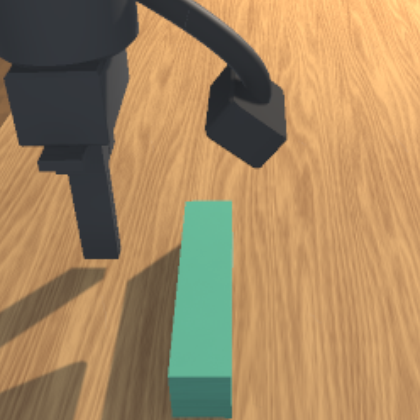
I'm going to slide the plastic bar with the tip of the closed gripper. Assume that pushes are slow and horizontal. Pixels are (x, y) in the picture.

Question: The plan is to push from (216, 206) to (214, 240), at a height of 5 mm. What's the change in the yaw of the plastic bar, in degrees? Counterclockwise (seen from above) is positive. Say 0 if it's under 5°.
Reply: 0
